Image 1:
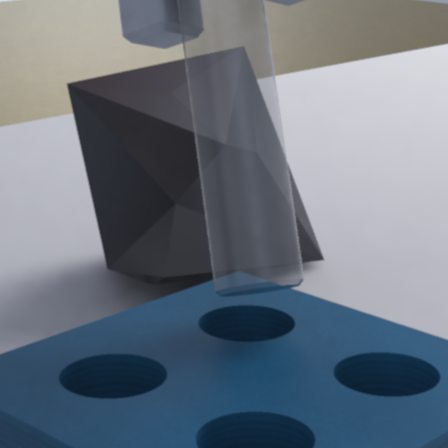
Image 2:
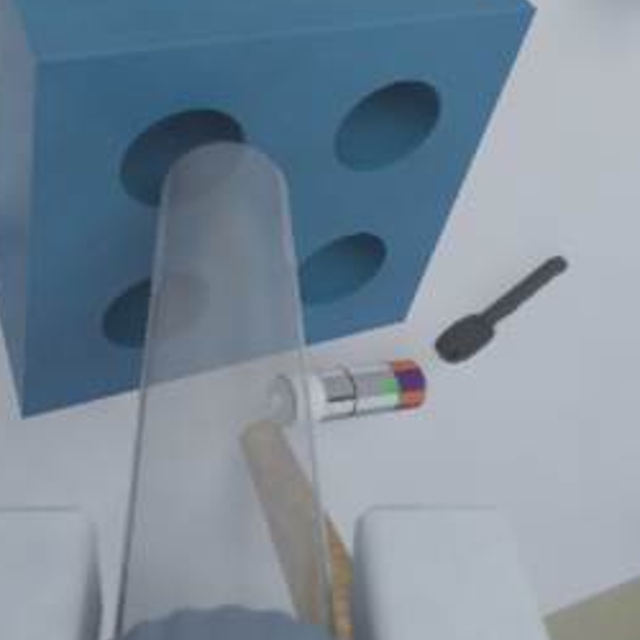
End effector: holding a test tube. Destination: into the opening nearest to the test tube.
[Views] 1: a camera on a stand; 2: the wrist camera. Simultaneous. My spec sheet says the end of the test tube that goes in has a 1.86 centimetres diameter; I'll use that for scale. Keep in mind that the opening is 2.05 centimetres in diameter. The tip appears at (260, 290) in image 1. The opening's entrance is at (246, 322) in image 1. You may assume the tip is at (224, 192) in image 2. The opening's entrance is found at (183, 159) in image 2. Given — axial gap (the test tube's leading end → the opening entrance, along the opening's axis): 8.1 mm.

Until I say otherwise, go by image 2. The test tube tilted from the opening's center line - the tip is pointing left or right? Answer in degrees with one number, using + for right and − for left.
+15

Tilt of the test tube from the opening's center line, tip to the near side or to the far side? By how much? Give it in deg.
Far side, 21°

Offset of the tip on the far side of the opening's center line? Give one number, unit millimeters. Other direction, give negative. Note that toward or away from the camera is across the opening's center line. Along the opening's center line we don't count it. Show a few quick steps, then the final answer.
Image 2: tip at (224, 192), opening at (183, 159)
Image 1: tip at (260, 290), opening at (246, 322)
Let g be the gap along the axis, d the offset away from image 2's camera, and s the offset to the right in image 2
s ≈ 3.3 mm
In image 2 it looks 7.1 mm out along the axis: 0.75 g + 0.66 d - 0.01 s = 7.1
In image 1 it looks 6.6 mm out along the axis: 0.93 g - 0.36 d - 0.11 s = 6.6
Solving: g = 8.1 mm, d = 1.6 mm
=> +1.6

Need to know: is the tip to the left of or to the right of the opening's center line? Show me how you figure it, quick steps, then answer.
Tip at (224, 192), opening at (183, 159)
Gap along the axis ≈ 8.1 mm
Pushed straight in, it lands at (206, 155)
Its miss has a component of 21.6 px right
Scale that way ≈ 6.48 px/mm
Offset = 21.6 / 6.48 = 3.3 mm
=> Right
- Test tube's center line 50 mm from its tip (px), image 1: (228, 58)
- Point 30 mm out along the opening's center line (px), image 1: (248, 186)
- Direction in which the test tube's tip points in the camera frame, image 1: [0.14, 0.98, -0.17]
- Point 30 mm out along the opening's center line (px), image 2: (258, 315)
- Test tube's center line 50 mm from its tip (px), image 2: (225, 473)
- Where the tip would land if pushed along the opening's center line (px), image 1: (259, 327)

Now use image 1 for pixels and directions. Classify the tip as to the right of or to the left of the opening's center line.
Right

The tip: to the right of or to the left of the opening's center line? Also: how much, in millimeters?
Right, 2.8 mm
